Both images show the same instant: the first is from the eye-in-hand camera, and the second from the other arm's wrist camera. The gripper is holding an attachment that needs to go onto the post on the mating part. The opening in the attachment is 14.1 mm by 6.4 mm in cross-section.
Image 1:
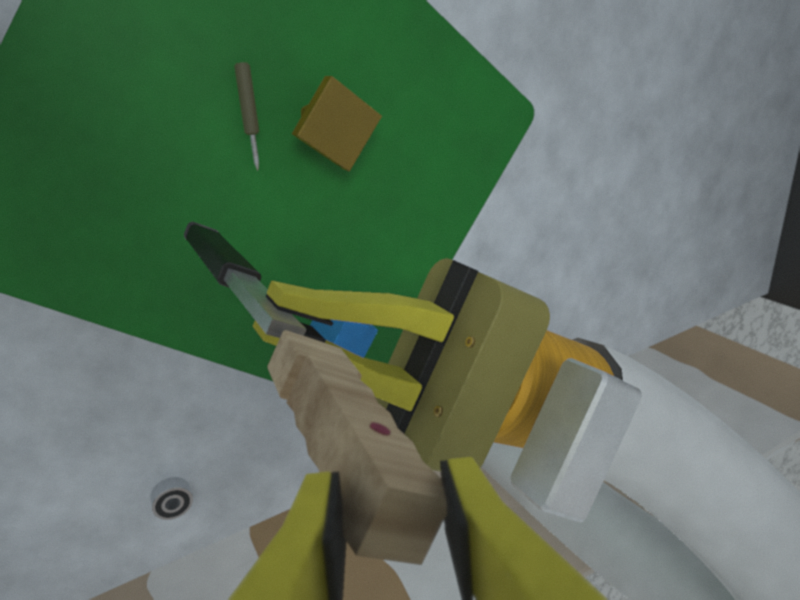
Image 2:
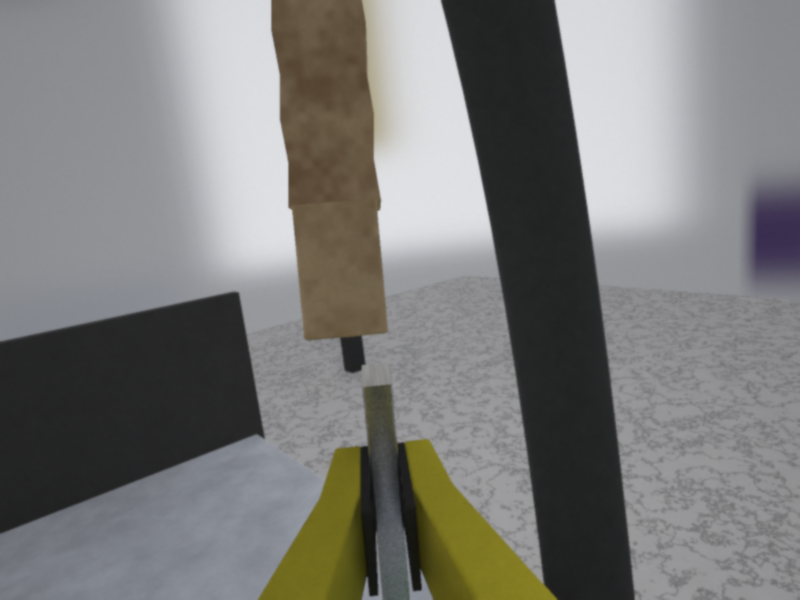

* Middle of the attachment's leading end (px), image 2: (349, 330)

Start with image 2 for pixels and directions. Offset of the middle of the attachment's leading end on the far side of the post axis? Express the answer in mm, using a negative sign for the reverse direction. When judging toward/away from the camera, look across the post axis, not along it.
-5

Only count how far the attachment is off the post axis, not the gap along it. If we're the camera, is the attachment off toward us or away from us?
toward us
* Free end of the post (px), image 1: (286, 331)

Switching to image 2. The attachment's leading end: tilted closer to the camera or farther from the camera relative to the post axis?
Closer

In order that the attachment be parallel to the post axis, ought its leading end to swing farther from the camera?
Yes
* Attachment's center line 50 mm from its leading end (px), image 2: (324, 62)
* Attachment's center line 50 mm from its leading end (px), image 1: (346, 428)
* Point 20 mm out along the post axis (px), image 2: (367, 277)
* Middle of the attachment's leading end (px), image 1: (305, 358)
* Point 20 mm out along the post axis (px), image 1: (305, 353)

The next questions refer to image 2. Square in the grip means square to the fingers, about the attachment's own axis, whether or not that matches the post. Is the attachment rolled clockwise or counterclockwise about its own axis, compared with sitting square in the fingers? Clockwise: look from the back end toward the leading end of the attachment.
Clockwise
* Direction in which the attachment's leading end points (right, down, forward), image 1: [-0.37, -0.27, 0.89]
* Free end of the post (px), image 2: (376, 374)
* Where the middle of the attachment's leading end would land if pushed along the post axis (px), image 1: (294, 346)
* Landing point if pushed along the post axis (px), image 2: (354, 384)
